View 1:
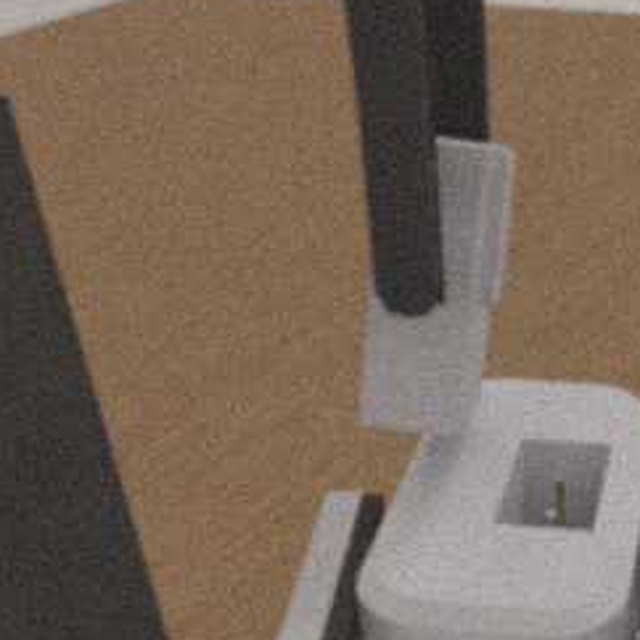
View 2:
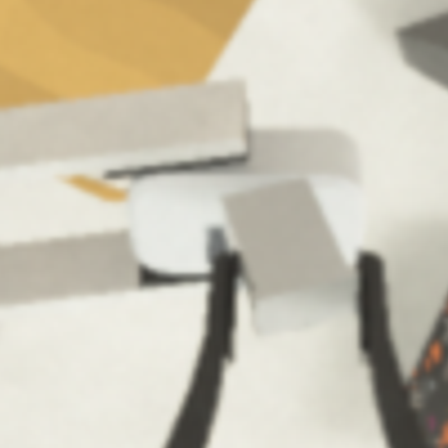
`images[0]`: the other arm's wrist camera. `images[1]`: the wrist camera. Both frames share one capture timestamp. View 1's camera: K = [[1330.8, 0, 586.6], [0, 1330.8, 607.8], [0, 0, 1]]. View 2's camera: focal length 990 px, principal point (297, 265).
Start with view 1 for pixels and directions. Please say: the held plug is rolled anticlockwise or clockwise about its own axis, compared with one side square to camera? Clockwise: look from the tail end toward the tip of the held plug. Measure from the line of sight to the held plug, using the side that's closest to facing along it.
clockwise
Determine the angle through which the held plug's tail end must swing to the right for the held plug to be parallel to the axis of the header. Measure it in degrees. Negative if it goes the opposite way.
-8.4
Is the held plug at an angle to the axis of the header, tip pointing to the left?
yes
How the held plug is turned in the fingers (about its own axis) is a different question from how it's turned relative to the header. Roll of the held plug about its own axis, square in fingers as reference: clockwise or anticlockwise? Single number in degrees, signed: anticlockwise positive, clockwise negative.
2.0
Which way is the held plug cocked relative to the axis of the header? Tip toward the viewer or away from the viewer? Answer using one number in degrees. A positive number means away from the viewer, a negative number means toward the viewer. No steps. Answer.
-16.0
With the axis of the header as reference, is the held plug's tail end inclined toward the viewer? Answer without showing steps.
no
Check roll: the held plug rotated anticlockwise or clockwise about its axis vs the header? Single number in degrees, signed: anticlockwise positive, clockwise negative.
2.8
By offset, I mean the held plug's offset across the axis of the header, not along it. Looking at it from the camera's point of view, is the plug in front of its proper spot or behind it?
behind
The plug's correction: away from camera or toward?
Toward the camera.
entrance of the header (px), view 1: (555, 482)
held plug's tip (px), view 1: (422, 415)
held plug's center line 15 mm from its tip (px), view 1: (437, 248)
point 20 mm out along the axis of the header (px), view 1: (553, 271)
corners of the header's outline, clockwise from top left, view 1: (521, 438), (612, 444), (593, 531), (492, 523)
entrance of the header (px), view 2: (246, 245)
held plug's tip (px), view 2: (264, 203)
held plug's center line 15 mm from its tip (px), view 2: (290, 265)
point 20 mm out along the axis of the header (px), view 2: (241, 324)
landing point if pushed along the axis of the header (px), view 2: (265, 188)
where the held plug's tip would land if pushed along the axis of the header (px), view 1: (425, 452)
